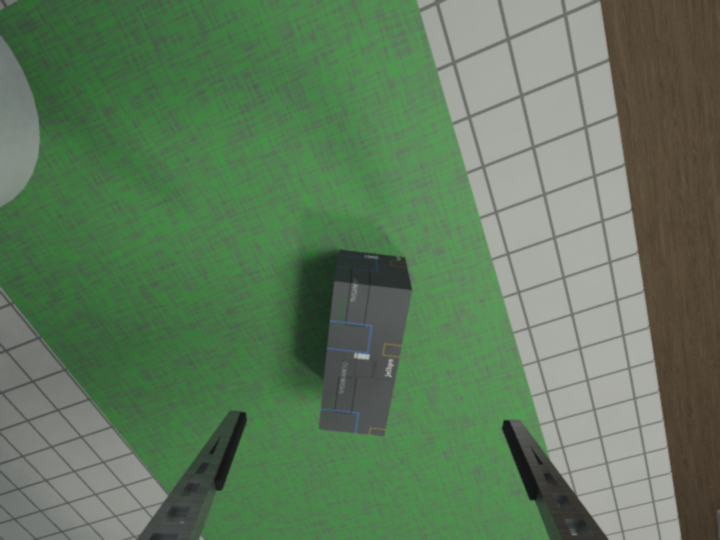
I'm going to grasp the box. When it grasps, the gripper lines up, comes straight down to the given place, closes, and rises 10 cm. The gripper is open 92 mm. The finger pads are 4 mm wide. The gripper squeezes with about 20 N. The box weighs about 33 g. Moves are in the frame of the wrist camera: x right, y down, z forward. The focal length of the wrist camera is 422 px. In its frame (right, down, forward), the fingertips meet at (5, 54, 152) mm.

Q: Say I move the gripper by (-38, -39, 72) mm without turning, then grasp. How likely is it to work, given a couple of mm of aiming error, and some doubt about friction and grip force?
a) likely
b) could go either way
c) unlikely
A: c

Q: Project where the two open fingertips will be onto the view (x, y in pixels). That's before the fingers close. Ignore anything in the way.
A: (211, 296) and (384, 301)
